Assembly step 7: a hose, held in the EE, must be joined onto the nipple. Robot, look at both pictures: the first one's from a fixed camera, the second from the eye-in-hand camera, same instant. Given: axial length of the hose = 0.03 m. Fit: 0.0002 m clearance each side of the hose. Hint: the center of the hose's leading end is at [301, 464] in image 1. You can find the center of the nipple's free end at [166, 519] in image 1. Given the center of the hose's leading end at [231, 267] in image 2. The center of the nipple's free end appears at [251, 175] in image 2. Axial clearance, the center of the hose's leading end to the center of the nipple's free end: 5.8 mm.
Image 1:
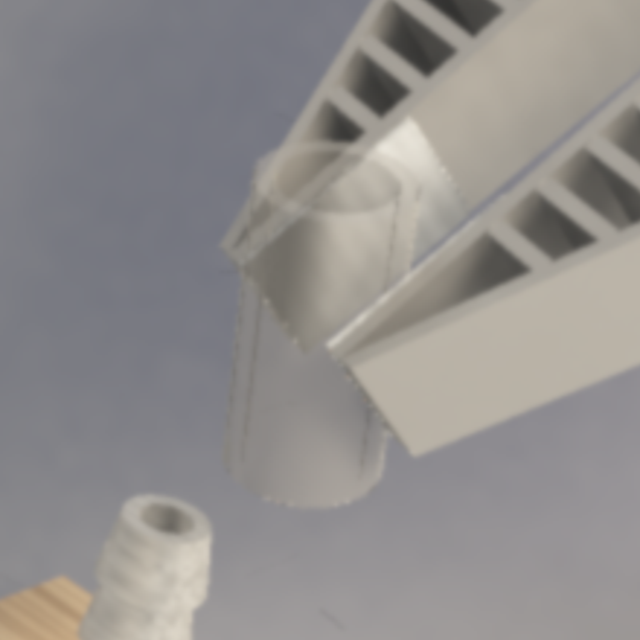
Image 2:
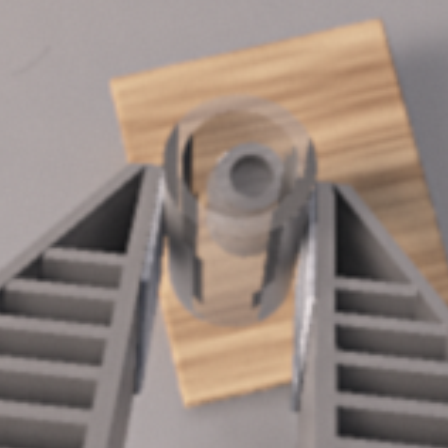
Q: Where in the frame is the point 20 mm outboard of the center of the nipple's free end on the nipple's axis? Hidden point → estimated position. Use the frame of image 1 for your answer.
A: [218, 329]
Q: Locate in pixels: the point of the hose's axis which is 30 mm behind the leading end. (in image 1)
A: [336, 181]
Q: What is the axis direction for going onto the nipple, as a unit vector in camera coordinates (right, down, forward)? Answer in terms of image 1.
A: [-0.16, 0.87, 0.46]
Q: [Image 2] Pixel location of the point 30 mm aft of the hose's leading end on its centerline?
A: [239, 163]
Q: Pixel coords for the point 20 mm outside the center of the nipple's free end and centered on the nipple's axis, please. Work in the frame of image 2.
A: [257, 134]
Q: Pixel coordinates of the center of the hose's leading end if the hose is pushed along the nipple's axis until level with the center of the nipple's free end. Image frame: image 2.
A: [230, 275]
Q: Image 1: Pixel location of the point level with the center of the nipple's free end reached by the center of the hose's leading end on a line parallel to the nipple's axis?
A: [286, 517]
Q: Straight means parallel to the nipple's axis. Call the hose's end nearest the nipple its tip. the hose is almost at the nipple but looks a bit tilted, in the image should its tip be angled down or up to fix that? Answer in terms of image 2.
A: its tip should be angled up.
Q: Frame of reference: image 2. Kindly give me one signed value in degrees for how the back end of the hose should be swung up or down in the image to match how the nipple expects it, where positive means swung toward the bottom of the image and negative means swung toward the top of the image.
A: +10°
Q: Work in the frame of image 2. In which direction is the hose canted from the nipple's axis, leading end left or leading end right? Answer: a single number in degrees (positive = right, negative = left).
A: -1
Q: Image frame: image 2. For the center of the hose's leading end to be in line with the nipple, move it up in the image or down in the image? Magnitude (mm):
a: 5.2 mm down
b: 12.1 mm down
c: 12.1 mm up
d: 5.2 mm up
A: c
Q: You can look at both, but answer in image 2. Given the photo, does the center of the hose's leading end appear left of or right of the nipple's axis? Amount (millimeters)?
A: left, 2.6 mm
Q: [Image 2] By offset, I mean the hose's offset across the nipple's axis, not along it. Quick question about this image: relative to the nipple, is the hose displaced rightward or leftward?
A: It's displaced leftward.
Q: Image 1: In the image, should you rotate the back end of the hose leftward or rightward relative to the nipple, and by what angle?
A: Rightward, 8°
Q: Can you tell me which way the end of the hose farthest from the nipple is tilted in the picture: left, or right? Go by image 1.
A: Left
